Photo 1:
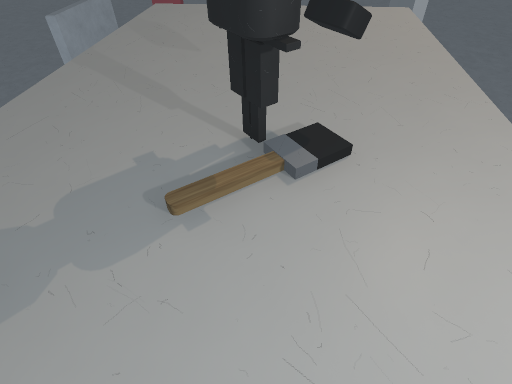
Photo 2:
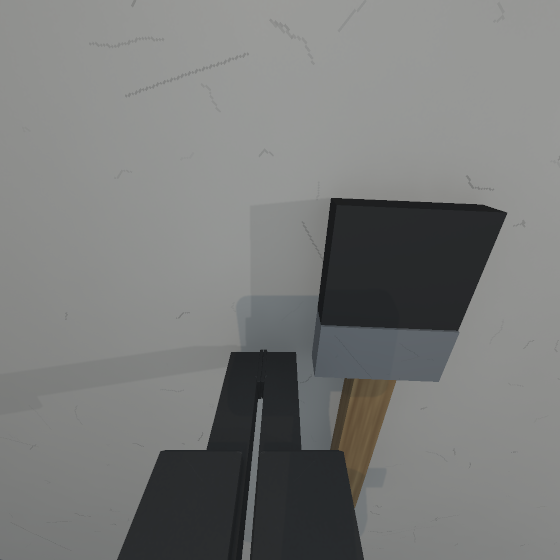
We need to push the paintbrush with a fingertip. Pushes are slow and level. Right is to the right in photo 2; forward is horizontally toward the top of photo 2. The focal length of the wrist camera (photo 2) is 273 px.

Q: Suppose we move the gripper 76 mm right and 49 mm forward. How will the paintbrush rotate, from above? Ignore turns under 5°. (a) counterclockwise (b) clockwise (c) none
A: b

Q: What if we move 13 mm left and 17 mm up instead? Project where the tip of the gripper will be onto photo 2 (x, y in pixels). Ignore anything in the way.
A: [228, 389]

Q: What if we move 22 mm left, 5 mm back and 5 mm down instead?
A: [217, 357]

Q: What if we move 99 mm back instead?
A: [268, 482]

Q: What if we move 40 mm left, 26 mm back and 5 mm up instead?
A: [180, 407]

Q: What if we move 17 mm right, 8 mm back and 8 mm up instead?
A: [302, 386]

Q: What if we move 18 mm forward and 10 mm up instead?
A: [260, 340]

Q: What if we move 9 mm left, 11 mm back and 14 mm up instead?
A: [240, 401]
